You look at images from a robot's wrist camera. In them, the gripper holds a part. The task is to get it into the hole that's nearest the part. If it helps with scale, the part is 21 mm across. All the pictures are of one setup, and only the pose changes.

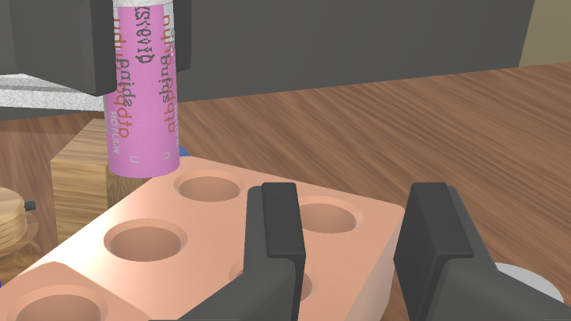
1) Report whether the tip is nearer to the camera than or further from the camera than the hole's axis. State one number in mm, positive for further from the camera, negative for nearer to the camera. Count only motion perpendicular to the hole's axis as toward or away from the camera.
-2.6

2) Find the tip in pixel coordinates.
(144, 166)

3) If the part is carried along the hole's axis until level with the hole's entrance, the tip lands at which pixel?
(146, 243)

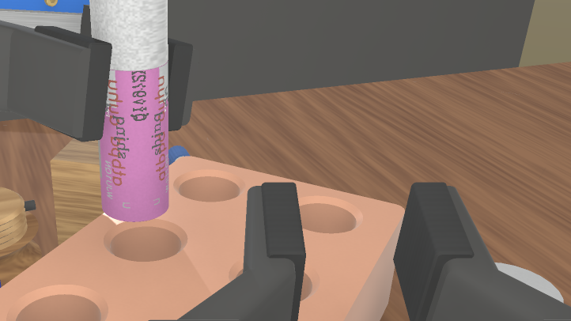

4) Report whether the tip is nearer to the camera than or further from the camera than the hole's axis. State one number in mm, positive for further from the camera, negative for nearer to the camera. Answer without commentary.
3.1

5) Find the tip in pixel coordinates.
(135, 206)

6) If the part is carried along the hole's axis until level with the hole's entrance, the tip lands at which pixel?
(136, 234)

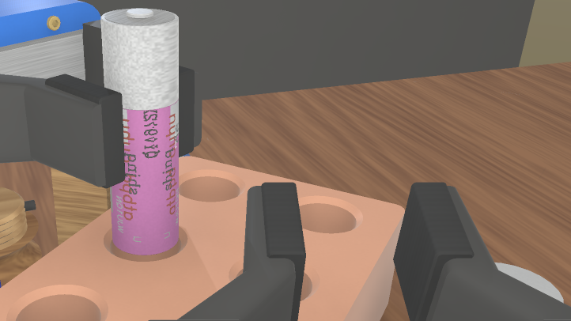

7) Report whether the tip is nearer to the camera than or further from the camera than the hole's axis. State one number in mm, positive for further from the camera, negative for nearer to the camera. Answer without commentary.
0.0

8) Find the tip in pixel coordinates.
(145, 238)

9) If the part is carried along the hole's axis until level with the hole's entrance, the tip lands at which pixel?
(145, 238)

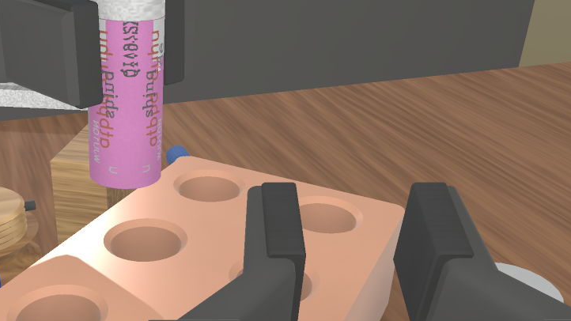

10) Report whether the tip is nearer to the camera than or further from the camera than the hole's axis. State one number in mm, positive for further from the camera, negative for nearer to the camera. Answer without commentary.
-3.5

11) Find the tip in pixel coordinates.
(125, 175)

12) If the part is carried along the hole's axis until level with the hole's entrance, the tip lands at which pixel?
(128, 245)

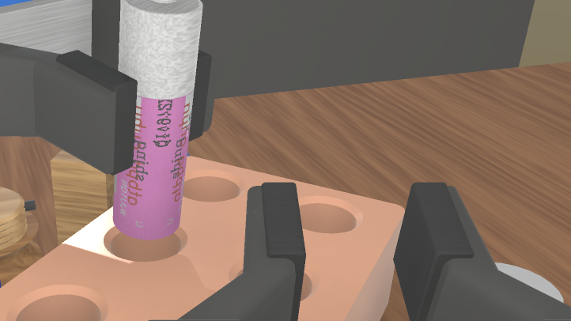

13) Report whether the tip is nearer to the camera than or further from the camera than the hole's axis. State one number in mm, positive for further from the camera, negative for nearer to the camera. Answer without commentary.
-0.4

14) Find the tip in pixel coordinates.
(146, 220)

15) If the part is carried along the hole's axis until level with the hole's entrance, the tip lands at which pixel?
(146, 239)

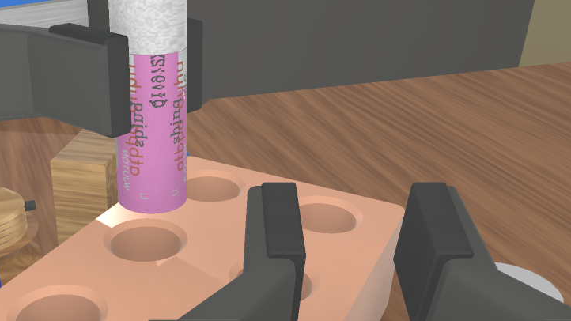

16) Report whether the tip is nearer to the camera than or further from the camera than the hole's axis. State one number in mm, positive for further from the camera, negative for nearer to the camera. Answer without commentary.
-1.2

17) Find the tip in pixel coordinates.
(152, 199)

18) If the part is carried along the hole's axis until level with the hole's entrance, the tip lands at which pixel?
(153, 240)

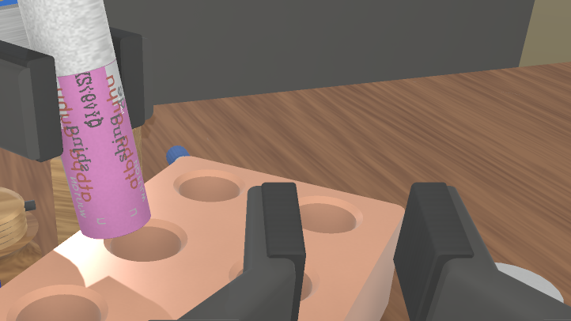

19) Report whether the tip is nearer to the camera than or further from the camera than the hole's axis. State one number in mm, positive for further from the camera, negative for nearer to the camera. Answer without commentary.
-11.5

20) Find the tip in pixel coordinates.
(116, 222)

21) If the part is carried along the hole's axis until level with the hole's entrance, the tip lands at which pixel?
(118, 259)

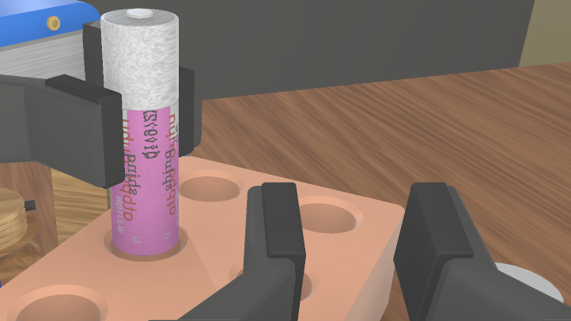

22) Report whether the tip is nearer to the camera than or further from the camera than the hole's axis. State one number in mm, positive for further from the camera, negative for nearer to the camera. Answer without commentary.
-0.3

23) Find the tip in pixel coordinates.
(145, 238)

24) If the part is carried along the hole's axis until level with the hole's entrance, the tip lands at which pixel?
(145, 239)
